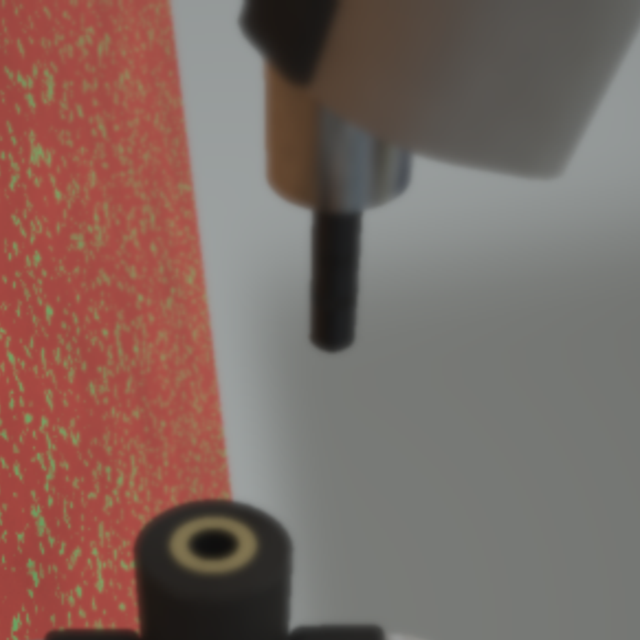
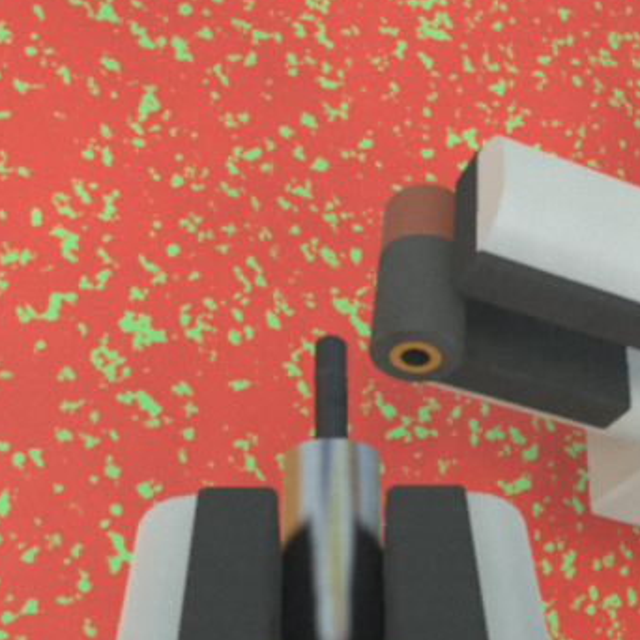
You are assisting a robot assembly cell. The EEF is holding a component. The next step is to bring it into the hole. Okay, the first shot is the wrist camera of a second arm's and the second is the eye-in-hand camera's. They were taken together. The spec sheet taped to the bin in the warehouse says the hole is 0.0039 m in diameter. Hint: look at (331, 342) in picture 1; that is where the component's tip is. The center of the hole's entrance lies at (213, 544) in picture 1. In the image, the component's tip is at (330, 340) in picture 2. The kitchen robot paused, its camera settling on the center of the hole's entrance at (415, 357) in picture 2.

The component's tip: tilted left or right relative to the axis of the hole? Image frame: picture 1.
Right
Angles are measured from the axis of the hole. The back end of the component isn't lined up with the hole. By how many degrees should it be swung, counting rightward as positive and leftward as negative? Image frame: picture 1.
+2°
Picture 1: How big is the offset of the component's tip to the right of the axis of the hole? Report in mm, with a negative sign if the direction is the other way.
8
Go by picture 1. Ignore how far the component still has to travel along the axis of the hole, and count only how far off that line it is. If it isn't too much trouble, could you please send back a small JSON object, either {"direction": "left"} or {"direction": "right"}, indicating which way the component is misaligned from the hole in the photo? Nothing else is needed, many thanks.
{"direction": "right"}
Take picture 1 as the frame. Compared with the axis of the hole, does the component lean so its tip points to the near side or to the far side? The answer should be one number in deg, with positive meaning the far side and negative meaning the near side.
8
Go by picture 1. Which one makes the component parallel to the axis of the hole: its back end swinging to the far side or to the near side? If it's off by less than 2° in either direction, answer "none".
Far side
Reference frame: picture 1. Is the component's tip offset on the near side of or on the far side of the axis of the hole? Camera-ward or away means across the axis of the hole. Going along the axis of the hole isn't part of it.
Far side
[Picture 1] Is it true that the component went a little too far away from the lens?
Yes
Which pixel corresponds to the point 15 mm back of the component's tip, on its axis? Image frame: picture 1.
(339, 157)
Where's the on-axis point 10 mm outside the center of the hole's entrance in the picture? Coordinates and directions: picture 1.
(211, 429)
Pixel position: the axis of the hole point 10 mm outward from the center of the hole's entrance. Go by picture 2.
(410, 425)
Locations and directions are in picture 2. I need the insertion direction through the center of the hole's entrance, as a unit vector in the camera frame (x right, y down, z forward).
[0.10, -0.86, 0.50]
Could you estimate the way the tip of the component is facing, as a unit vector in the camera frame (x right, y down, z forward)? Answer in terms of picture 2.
[-0.02, -0.91, 0.42]
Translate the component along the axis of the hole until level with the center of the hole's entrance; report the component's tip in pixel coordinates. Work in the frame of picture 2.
(338, 278)
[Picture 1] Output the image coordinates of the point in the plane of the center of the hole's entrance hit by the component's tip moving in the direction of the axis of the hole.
(325, 437)
